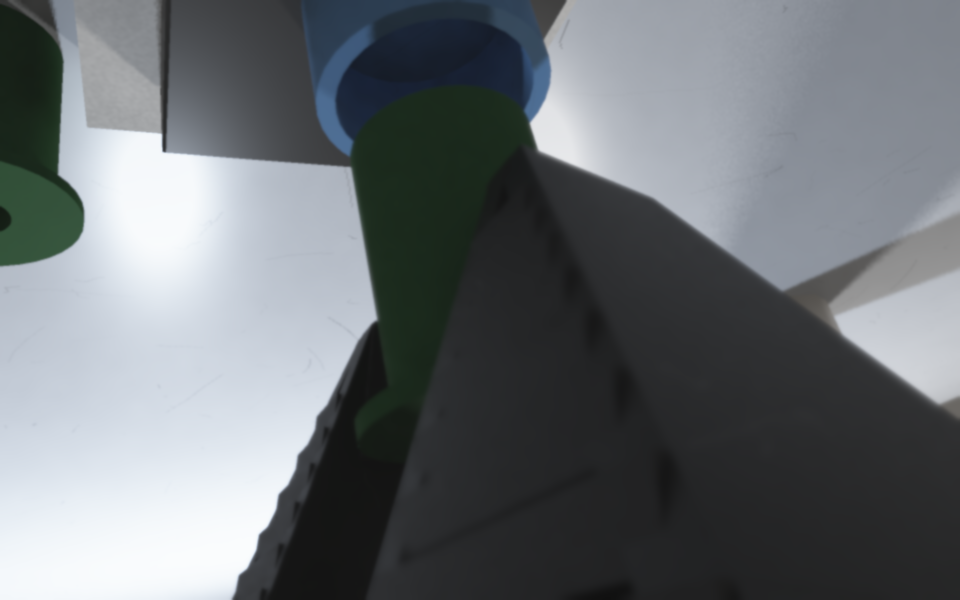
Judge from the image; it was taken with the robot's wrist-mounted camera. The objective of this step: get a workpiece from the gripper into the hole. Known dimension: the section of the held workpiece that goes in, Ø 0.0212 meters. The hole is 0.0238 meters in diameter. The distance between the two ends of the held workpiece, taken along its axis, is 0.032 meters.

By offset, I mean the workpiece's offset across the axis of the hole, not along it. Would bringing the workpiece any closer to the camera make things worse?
No

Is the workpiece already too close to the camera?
No

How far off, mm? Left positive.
1 mm

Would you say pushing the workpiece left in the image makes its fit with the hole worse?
Yes

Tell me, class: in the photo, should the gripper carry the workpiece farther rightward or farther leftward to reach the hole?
It should carry it farther rightward.
